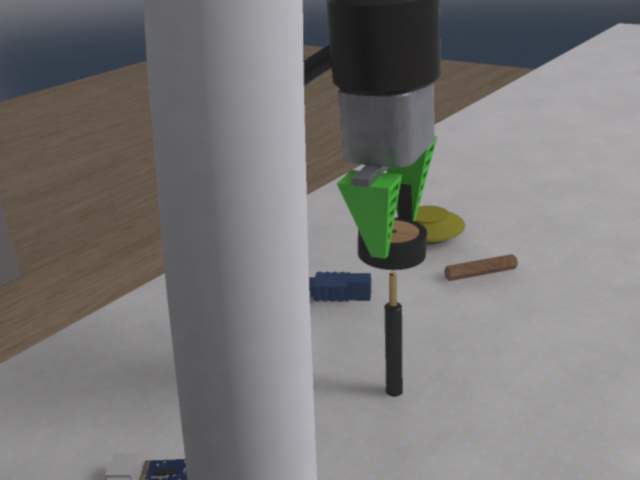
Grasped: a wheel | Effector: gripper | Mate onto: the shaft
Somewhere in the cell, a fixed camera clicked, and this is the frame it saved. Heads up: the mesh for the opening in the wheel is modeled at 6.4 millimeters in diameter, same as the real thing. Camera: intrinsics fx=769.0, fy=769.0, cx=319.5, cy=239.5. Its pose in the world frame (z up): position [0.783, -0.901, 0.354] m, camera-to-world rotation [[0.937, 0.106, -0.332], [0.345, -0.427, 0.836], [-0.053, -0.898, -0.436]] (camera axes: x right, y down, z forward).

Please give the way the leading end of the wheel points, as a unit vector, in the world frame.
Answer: [-0.04, -0.02, -1.00]
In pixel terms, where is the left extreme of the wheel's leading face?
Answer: [357, 254]
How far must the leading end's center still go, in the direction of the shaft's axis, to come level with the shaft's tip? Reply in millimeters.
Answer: 15 mm
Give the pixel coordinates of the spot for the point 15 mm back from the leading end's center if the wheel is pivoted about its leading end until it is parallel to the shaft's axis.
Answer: [391, 235]
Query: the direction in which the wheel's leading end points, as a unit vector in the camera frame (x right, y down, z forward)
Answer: [0.01, 0.90, 0.43]
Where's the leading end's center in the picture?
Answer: [391, 255]
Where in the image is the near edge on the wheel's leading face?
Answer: [391, 270]
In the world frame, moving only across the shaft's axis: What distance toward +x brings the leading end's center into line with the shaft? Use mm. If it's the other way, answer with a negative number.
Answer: 0
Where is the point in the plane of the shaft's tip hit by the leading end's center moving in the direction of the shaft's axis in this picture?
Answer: [391, 274]
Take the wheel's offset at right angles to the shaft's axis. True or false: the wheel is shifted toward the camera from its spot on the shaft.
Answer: True
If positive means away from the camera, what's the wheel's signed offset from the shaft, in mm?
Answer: -2 mm
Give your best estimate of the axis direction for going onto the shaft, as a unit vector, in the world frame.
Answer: [0.00, 0.00, -1.00]
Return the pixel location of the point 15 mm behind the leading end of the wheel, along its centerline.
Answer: [392, 235]
